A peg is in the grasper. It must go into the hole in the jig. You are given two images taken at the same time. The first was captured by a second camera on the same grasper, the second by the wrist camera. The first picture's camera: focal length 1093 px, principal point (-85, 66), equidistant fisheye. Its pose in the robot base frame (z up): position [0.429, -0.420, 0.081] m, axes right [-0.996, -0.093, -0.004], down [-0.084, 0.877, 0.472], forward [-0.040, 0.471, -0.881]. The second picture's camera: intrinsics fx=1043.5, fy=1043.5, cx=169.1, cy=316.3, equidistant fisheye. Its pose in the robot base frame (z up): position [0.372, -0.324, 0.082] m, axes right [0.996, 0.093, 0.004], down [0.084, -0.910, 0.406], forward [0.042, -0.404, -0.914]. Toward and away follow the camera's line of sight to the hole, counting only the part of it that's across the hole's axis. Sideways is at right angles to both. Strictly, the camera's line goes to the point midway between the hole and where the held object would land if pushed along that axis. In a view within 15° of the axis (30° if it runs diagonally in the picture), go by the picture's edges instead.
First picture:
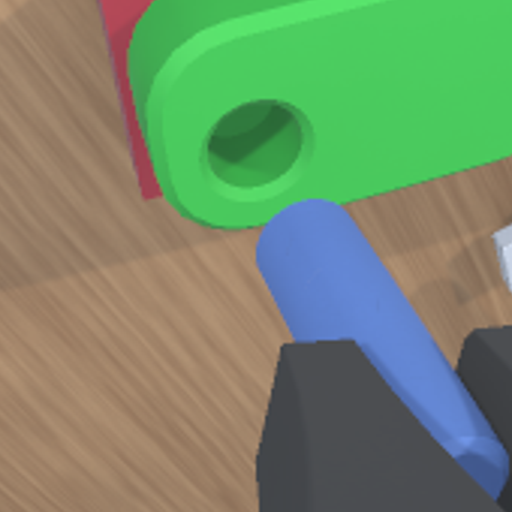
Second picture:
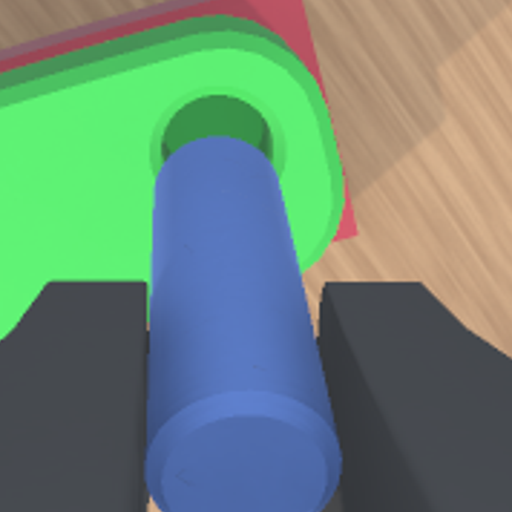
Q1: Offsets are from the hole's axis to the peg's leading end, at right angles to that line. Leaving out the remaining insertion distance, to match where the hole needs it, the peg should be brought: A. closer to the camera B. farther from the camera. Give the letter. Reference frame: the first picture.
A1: A
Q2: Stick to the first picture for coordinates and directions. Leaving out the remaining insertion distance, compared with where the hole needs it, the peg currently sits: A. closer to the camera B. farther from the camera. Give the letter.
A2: B
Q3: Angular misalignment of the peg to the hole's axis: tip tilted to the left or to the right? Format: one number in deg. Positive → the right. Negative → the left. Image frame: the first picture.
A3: -3.6
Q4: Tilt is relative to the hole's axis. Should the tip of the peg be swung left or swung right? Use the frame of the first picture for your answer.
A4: It should be swung right.
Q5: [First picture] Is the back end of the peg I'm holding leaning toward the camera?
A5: Yes.
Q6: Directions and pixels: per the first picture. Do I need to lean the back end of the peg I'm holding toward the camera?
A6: No.
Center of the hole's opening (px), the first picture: (257, 152)
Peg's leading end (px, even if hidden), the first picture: (303, 241)
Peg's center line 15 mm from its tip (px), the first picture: (347, 315)
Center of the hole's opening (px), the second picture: (218, 152)
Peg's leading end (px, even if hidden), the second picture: (216, 191)
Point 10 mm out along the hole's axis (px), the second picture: (222, 178)
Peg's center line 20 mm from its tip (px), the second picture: (227, 295)
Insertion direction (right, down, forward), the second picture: [0.00, -0.41, 0.91]
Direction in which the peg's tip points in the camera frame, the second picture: [0.00, -0.51, 0.86]
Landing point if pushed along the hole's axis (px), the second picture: (209, 145)
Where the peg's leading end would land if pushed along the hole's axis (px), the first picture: (264, 157)
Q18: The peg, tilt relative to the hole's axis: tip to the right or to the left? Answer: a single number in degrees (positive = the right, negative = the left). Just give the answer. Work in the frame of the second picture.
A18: +0.2
